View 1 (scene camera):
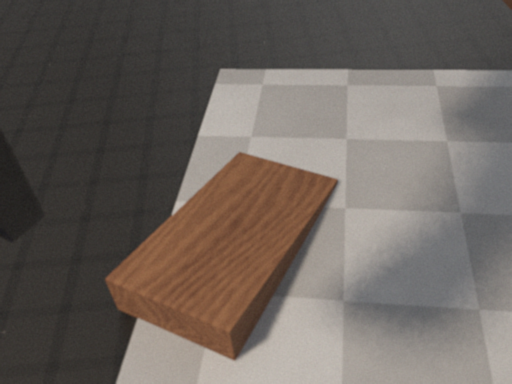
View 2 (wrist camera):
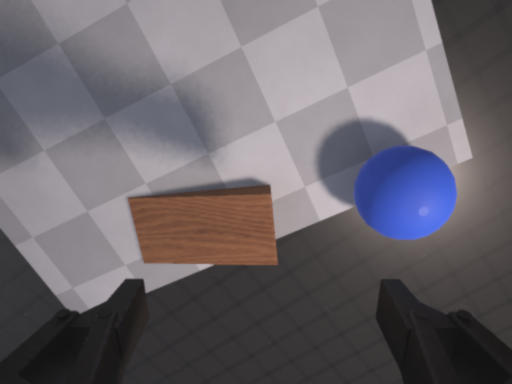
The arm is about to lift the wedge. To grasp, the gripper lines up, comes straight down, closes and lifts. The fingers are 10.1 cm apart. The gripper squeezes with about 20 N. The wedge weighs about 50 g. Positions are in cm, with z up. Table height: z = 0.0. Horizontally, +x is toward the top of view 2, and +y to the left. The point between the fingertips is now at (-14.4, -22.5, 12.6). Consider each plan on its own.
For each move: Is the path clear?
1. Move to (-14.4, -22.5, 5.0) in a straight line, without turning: Yes
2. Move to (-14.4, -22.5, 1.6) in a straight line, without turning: No
